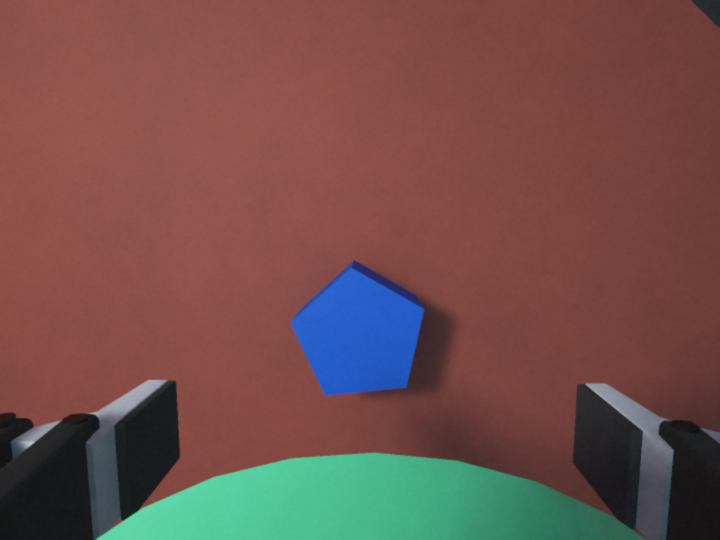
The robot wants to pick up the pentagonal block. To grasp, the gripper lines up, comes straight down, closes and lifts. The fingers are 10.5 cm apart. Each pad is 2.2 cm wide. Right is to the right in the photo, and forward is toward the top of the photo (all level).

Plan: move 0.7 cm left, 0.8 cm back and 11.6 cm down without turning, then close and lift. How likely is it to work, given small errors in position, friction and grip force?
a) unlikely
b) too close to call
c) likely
c

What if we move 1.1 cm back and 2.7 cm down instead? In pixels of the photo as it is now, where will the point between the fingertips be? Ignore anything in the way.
[373, 414]

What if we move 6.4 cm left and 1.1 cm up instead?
[113, 439]

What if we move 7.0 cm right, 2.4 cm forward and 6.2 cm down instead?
[554, 292]

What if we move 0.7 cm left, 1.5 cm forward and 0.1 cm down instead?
[345, 367]

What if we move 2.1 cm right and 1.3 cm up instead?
[464, 447]

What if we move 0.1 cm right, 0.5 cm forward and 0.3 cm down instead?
[378, 398]

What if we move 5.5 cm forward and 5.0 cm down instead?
[374, 212]
